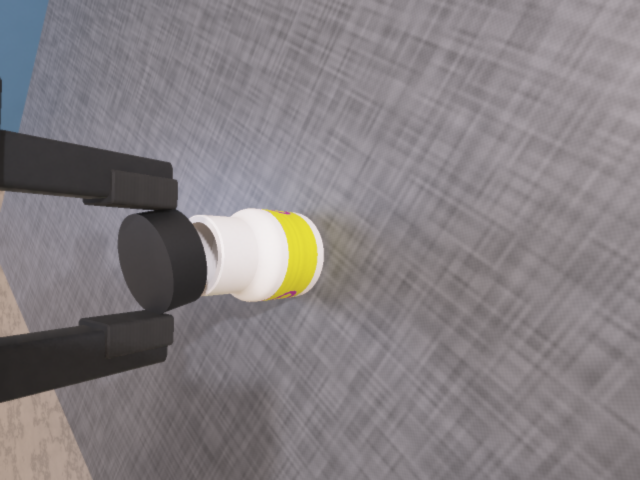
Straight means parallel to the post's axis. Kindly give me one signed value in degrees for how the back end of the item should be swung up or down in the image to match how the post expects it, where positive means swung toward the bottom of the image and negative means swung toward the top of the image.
-13.2°
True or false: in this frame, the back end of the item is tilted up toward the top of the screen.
False
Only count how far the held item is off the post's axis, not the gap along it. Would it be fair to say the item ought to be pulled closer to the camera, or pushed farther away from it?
pushed
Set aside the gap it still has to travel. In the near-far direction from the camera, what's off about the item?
It's too near the camera.
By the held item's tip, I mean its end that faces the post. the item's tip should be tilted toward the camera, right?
no
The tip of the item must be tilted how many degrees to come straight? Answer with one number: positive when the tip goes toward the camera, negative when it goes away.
-2.0°
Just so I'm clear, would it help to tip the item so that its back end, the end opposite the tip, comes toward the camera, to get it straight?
Yes
